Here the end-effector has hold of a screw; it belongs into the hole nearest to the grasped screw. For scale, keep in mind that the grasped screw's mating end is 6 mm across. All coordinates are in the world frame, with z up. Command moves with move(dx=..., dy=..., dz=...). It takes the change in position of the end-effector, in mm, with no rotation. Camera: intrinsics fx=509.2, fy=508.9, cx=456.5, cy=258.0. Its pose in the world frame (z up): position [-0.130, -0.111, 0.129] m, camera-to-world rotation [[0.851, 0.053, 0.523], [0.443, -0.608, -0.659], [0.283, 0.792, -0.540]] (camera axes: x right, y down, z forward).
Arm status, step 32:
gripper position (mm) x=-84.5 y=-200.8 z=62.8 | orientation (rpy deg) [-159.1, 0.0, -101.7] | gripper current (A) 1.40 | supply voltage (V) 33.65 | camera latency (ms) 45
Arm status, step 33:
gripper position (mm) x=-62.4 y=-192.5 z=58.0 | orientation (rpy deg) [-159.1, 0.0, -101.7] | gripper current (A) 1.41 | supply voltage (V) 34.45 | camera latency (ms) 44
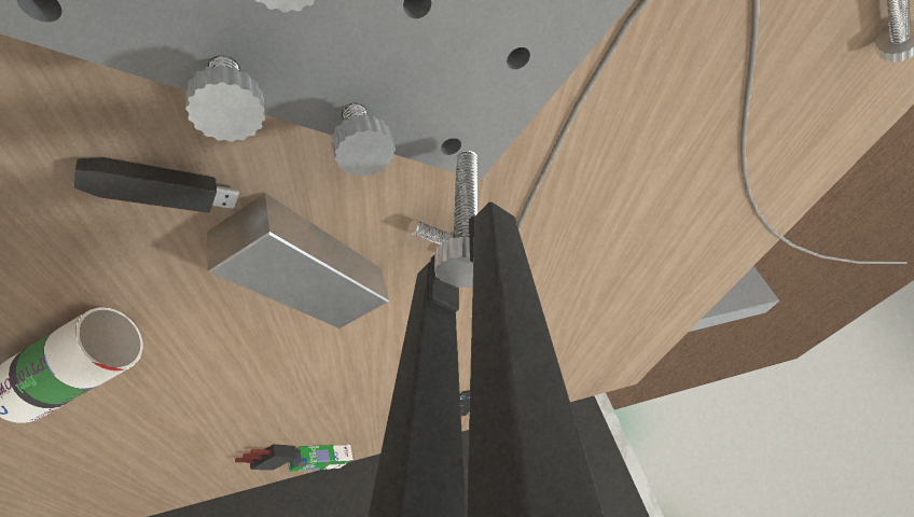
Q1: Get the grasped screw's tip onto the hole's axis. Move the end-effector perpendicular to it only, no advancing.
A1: move(dx=-0.9, dy=-3.4, dz=0.0)
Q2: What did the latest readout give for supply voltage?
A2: 34.45 V
